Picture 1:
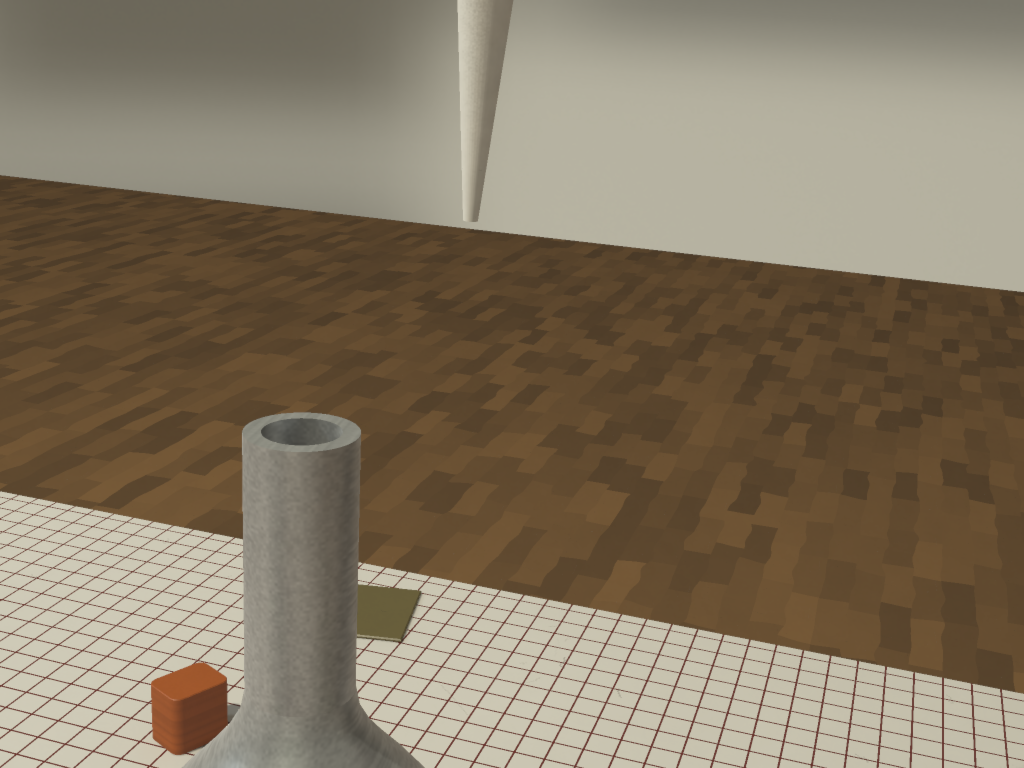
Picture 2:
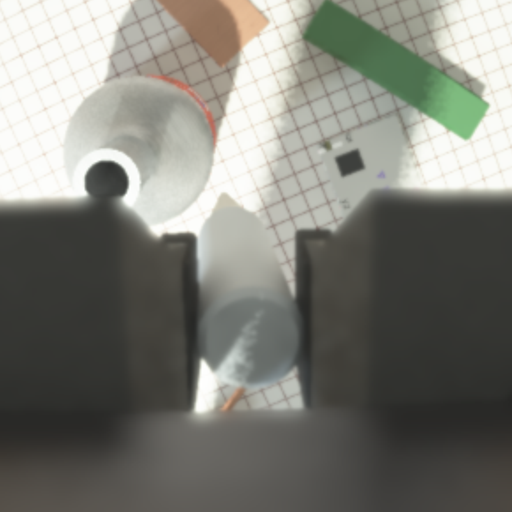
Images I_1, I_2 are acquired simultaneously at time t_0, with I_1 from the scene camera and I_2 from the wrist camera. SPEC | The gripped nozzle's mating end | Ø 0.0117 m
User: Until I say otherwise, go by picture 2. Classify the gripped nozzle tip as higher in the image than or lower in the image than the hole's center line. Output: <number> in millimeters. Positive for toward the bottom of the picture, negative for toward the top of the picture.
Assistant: -2.4
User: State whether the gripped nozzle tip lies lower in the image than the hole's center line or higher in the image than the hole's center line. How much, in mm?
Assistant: 2.4 mm higher
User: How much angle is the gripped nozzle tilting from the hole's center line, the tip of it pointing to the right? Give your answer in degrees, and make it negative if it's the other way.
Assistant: -2
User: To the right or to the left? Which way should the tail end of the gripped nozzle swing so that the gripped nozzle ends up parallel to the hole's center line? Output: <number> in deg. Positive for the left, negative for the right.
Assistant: 2
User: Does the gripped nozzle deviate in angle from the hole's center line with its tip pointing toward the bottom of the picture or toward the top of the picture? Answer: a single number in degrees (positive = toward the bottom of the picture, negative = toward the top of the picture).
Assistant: 0
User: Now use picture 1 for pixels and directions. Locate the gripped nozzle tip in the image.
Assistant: (470, 220)
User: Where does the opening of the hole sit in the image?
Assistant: (302, 431)
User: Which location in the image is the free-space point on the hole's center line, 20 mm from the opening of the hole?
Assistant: (302, 326)
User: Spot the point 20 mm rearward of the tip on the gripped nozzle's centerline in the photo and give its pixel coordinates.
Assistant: (479, 90)
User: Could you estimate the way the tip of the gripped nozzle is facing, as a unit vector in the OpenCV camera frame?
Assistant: [-0.08, 0.95, 0.31]
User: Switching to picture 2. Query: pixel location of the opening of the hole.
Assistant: (106, 182)
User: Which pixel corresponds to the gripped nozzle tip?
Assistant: (223, 195)
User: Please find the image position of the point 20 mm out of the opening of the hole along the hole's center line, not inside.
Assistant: (96, 192)
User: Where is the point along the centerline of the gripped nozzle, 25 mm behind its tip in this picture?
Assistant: (227, 213)
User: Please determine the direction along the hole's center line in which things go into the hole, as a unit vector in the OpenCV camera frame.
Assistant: [-0.04, -0.26, 0.96]
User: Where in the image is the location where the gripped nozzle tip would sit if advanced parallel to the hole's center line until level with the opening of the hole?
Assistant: (223, 173)
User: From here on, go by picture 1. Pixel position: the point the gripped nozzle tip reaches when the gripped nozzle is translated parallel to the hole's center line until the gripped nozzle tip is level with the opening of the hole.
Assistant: (458, 485)
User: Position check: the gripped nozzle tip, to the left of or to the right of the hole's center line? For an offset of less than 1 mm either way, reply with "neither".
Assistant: right
